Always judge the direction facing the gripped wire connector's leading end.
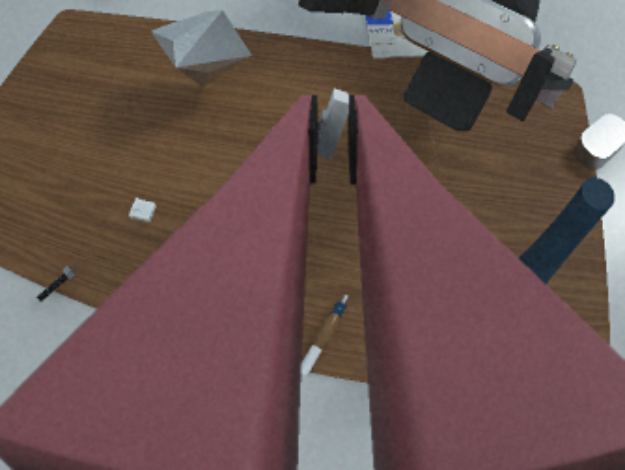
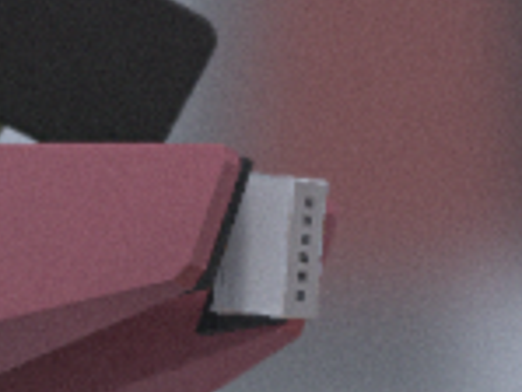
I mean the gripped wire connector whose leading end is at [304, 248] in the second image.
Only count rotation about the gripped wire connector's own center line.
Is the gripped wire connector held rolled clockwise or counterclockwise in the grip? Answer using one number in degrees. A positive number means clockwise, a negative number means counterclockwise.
-19.1
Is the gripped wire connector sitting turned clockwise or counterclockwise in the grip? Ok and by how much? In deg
Counterclockwise, 19.1 deg
